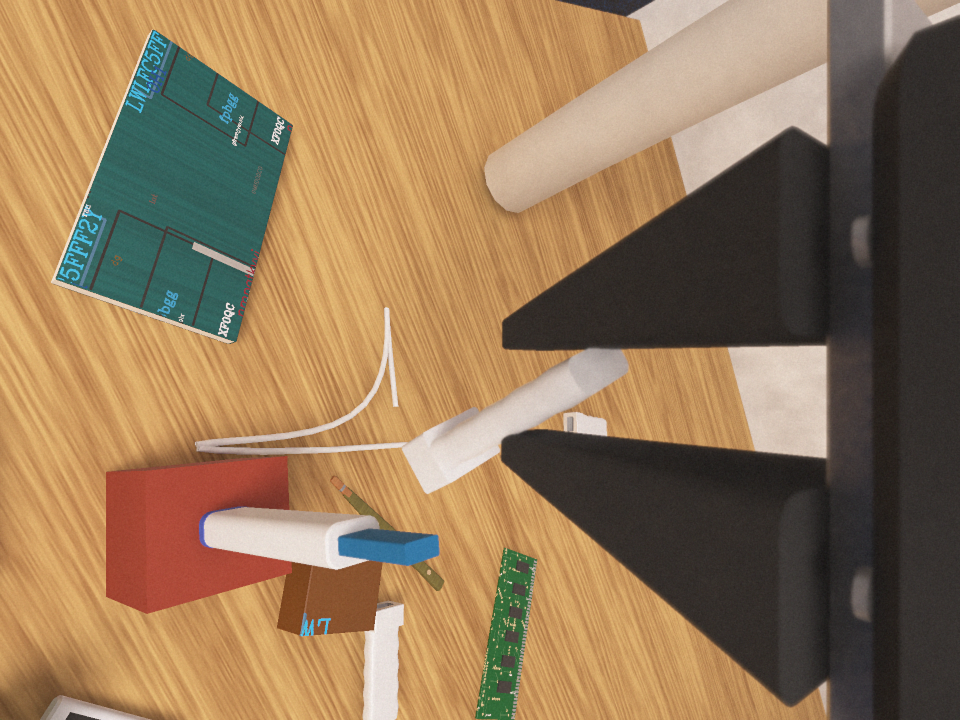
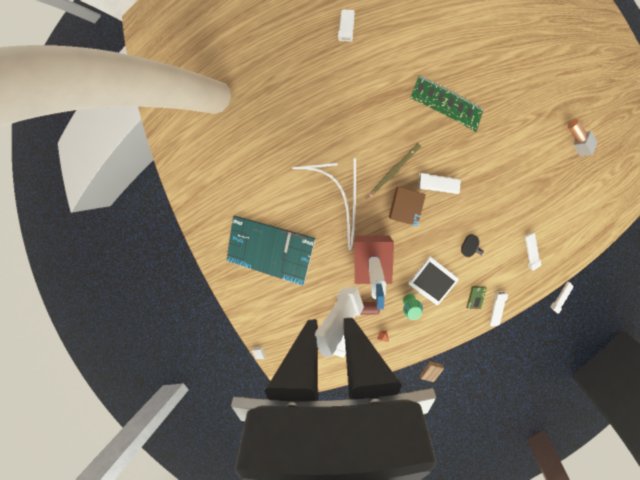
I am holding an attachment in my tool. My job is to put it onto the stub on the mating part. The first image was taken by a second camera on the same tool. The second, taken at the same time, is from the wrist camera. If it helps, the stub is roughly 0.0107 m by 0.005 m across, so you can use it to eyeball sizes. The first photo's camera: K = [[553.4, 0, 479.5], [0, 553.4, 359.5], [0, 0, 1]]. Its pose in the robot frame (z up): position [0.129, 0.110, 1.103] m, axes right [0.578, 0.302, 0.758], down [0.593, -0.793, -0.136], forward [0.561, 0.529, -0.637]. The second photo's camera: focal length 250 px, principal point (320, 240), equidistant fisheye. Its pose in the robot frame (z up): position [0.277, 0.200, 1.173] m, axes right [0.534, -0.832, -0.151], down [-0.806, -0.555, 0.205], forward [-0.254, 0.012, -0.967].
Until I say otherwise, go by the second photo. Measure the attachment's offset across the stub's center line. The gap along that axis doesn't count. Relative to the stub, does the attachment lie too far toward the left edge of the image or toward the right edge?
It lies too far toward the left edge.

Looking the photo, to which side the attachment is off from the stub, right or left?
Left

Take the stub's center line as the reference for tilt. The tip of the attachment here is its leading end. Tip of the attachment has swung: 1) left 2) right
2

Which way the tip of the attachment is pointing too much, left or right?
It points too much to the right.

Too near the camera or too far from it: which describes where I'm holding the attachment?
Too near the camera.

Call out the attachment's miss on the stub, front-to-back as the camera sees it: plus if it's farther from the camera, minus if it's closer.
-7 mm

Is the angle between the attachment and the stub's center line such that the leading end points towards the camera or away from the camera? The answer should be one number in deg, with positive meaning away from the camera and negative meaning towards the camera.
-8.2

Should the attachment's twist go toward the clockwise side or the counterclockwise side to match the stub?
clockwise

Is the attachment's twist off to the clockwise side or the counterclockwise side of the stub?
counterclockwise

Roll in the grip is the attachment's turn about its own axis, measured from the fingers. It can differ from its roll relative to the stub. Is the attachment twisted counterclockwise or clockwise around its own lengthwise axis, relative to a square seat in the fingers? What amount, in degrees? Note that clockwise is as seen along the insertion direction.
counterclockwise, 18.4°
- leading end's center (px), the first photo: (440, 455)
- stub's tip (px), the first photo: (422, 549)
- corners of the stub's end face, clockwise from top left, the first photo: (404, 543), (438, 534), (439, 555), (406, 566)
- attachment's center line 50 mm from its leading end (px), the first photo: (592, 370)
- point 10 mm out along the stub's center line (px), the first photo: (454, 553)
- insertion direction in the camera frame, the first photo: [-0.76, 0.14, 0.64]
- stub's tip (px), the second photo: (381, 303)
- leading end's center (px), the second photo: (352, 297)
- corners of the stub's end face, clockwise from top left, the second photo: (378, 296), (384, 296), (384, 309), (377, 309)
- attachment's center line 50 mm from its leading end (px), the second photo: (324, 344)
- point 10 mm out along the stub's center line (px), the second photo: (382, 309)
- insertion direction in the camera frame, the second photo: [0.15, -0.21, 0.97]
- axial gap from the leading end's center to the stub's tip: 3 mm
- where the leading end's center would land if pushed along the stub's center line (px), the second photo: (352, 296)
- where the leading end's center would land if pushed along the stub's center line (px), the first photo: (432, 455)

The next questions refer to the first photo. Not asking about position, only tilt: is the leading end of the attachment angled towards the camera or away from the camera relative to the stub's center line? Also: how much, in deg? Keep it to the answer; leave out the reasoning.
away, 12.6°

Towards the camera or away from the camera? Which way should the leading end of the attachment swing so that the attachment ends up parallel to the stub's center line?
towards

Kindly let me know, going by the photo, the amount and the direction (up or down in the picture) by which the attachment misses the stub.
Up, 22 mm

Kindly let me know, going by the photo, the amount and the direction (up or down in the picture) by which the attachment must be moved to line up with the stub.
Down, 22 mm
